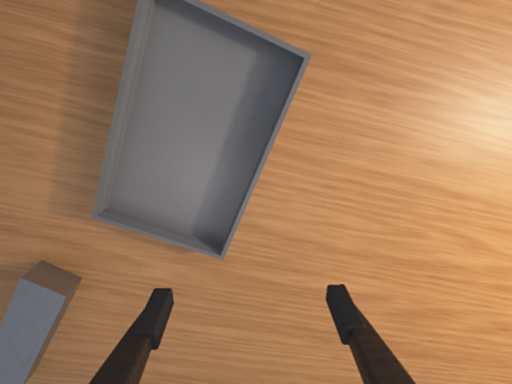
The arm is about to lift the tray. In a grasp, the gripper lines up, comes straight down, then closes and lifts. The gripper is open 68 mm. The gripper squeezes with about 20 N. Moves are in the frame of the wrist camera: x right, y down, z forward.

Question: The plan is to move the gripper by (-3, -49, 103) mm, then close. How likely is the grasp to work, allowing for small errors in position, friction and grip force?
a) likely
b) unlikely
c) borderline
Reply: b

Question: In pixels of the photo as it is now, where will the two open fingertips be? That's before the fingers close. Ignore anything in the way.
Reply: (208, 188) and (289, 187)

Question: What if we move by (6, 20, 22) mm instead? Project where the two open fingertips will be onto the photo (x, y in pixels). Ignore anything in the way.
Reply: (198, 317) and (326, 314)

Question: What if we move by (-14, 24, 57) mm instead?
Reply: (178, 298) and (281, 295)
